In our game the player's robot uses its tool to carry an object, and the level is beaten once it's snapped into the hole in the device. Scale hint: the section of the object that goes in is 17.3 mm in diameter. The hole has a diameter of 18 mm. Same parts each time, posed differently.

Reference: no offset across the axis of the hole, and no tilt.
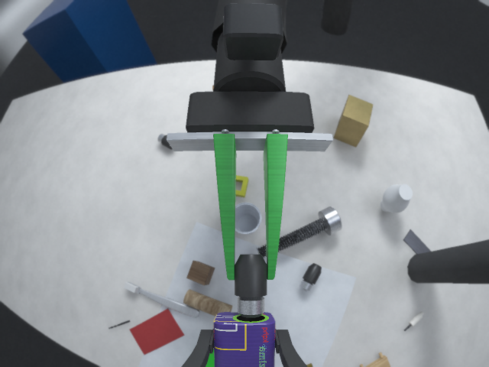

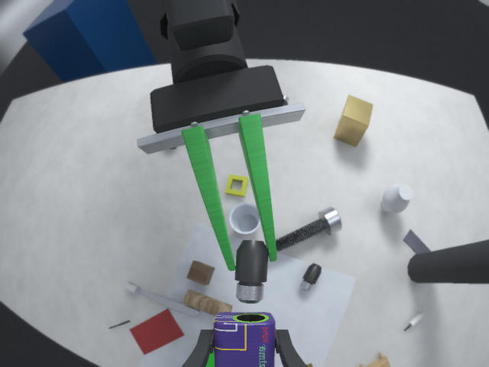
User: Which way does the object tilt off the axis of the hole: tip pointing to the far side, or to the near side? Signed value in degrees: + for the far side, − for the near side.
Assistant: 0
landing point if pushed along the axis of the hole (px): (249, 317)

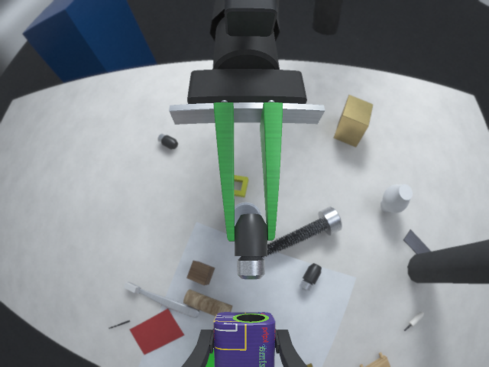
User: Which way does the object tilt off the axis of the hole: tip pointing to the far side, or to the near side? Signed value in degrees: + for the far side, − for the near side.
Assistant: -1
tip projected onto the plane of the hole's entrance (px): (251, 319)

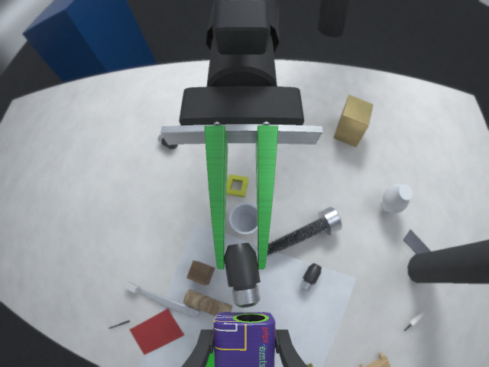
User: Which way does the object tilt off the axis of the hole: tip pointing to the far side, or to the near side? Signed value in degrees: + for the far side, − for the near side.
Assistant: 0
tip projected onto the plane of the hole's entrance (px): (247, 317)

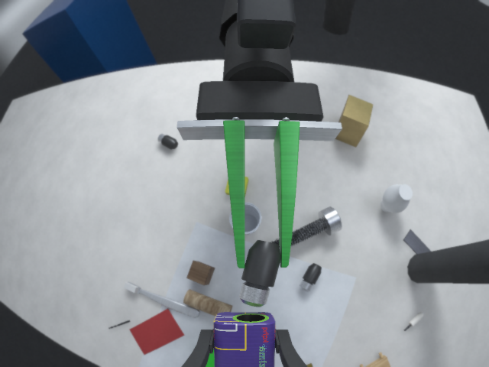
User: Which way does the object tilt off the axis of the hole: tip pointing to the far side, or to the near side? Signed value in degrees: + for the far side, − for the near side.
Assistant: -1
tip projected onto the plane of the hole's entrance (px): (251, 319)

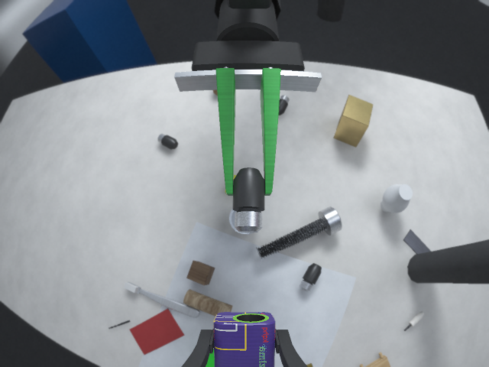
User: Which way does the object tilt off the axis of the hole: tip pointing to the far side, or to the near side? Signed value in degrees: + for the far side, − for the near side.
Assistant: -1
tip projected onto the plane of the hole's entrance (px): (248, 319)

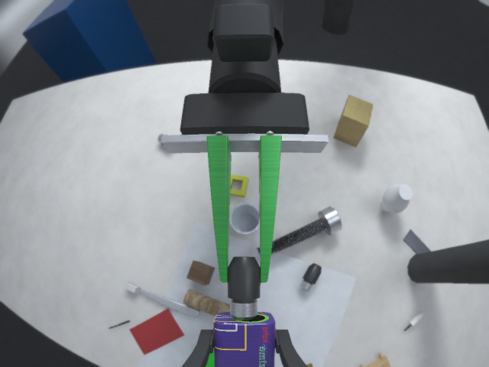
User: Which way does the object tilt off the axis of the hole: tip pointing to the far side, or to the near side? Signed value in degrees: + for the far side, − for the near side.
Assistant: 0
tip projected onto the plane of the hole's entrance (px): (243, 318)

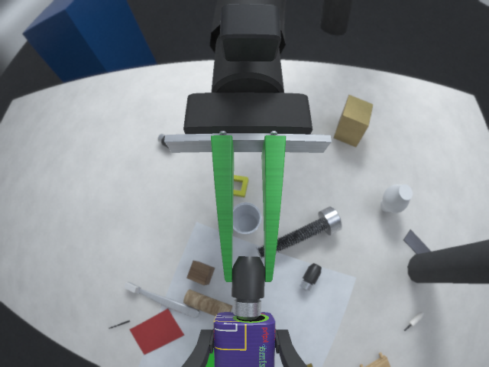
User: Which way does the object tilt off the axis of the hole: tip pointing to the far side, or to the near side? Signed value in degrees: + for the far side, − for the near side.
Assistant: -2
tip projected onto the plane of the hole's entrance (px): (247, 318)
